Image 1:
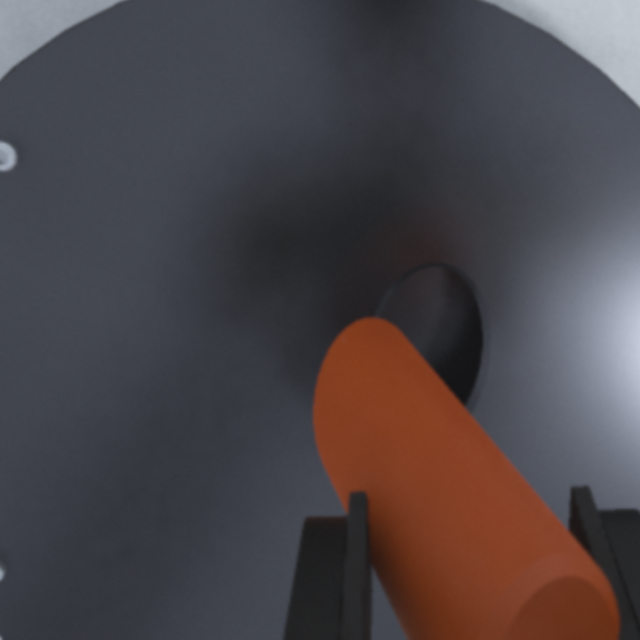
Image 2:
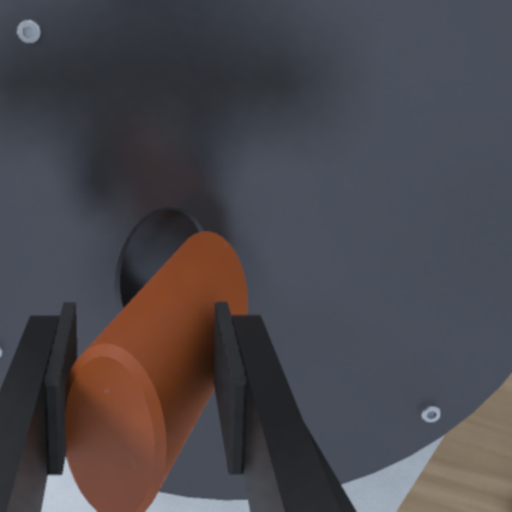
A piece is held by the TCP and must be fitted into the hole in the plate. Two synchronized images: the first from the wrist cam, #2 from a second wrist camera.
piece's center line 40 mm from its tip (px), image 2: (129, 411)
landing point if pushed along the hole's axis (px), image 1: (368, 368)
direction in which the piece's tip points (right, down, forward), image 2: [0.35, -0.26, 0.90]
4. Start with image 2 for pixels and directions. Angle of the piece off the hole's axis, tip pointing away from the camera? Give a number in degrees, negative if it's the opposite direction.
6
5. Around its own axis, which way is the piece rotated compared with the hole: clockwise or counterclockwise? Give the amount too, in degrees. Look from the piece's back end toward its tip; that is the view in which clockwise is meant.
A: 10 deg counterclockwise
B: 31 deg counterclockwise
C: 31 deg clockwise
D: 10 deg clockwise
A
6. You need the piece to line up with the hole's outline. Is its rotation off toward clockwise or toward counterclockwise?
It's off toward counterclockwise.
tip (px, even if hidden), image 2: (209, 297)
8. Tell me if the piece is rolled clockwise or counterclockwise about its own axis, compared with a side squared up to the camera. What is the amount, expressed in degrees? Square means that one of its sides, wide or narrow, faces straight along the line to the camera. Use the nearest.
counterclockwise, 30 deg
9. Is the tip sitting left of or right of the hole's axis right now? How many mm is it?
right, 8.9 mm
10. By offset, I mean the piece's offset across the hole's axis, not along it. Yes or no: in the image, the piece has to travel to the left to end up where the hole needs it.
Yes
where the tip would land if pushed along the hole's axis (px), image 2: (205, 271)
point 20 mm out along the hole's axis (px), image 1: (433, 431)
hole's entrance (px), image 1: (426, 359)
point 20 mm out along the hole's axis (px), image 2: (163, 329)
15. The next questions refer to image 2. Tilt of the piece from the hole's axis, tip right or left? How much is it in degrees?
right, 20 deg
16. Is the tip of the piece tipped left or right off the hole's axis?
right
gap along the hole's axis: 10.9 mm
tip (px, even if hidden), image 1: (366, 405)
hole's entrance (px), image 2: (161, 276)
